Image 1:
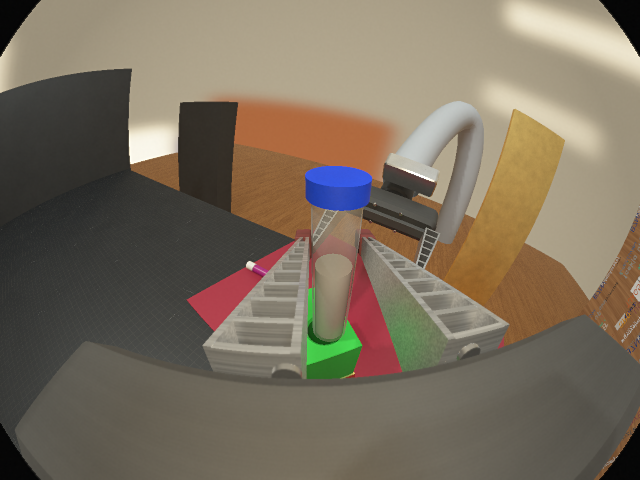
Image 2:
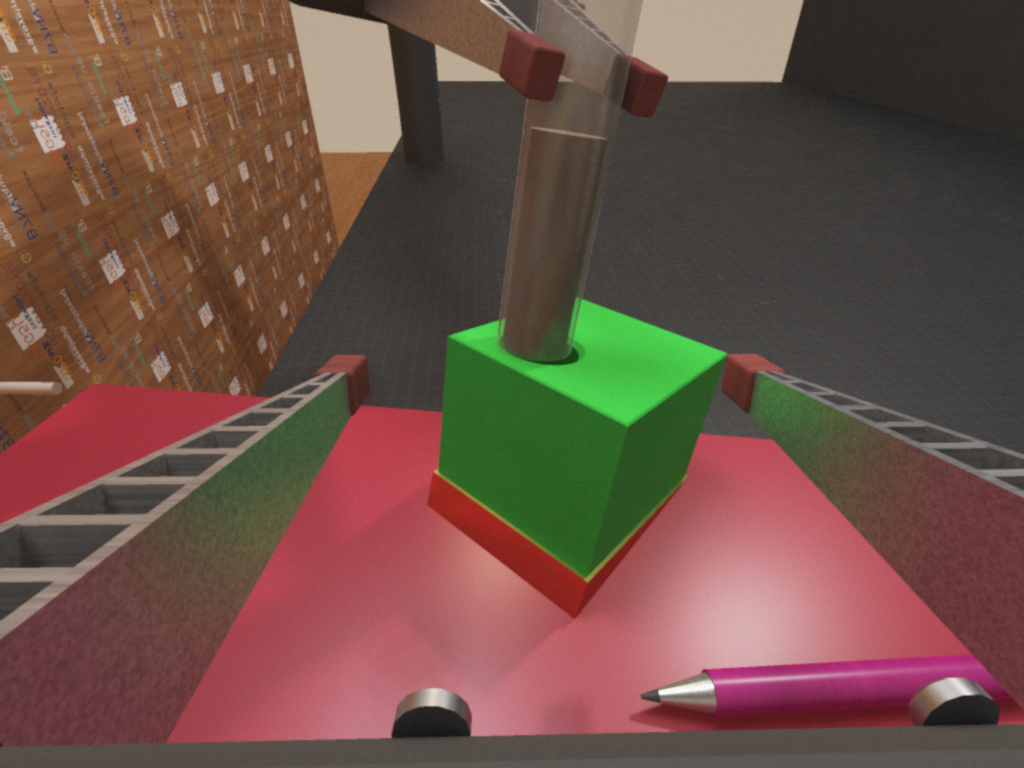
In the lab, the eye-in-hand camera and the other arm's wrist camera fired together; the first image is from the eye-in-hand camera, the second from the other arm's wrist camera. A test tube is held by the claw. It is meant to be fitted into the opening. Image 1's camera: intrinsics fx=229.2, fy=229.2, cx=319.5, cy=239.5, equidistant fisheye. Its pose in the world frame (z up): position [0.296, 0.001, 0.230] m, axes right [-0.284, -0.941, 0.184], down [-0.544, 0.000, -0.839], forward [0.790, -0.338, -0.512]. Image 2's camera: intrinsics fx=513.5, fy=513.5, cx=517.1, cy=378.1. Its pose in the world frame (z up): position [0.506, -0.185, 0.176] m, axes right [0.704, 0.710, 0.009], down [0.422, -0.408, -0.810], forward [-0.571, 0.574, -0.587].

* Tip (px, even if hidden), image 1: (329, 328)
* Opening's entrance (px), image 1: (323, 329)
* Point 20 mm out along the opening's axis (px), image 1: (324, 315)
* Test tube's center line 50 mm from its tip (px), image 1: (332, 288)
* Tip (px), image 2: (533, 346)
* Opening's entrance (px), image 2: (542, 345)
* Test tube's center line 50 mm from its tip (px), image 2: (556, 206)
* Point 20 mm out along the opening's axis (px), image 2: (551, 294)
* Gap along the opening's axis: 0 mm
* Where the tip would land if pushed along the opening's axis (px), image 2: (533, 347)
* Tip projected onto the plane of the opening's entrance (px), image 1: (329, 328)
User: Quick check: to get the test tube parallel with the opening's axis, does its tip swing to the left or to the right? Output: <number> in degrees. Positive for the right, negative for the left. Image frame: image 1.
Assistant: 0
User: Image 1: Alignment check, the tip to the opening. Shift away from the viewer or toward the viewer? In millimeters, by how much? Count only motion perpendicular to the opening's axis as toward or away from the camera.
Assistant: Toward, 1 mm
